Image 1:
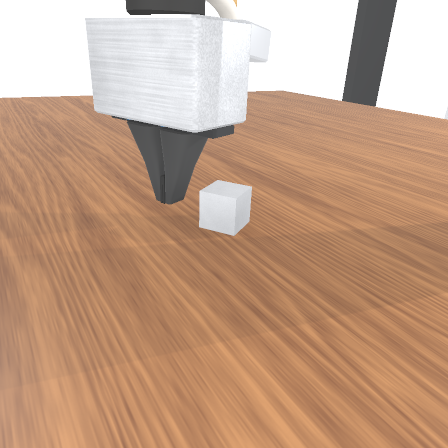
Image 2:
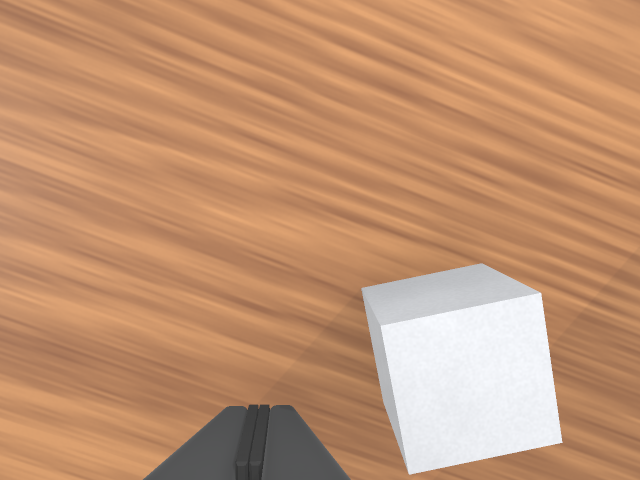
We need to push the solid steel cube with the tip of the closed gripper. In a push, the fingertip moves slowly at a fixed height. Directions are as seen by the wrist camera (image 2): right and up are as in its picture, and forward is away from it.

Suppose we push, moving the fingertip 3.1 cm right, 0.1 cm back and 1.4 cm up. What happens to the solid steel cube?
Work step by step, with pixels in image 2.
The push goes from [260, 440] to [402, 376].
In image 2, it goes mostly right.
The center of mass is at [449, 356].
The push's line passes through the center of mass.
Pushing right, through the center of mass, slides it with almost no turn.
Answer: It slides along with almost no turn.
